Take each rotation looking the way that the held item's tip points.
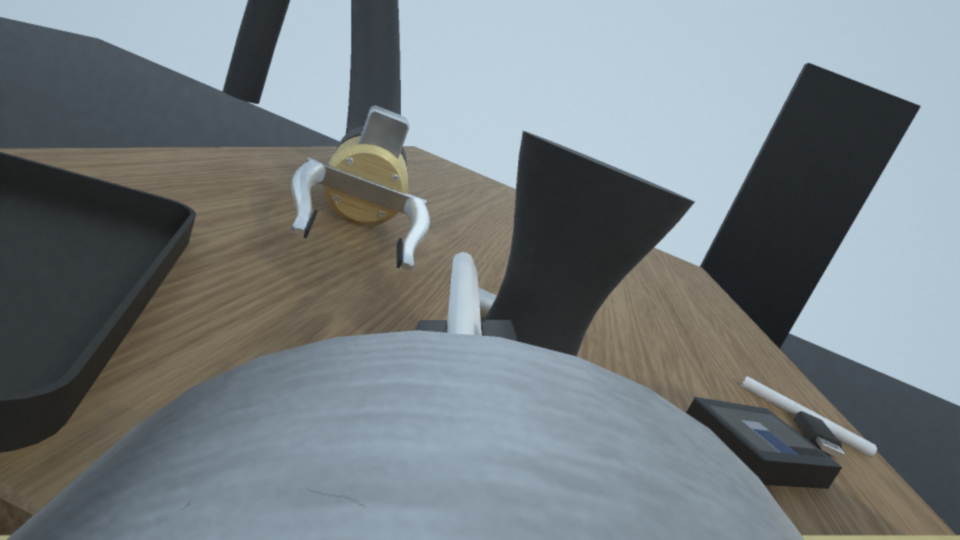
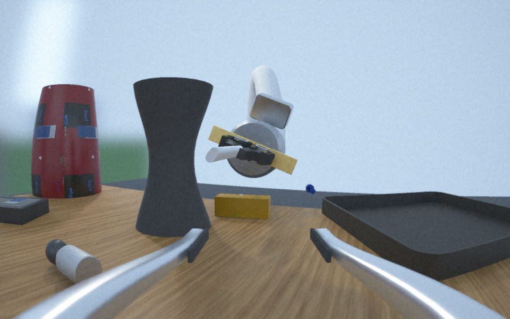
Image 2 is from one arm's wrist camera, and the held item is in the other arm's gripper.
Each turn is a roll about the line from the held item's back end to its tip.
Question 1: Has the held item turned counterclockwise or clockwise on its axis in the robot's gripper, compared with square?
counterclockwise
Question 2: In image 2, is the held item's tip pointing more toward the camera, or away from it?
toward
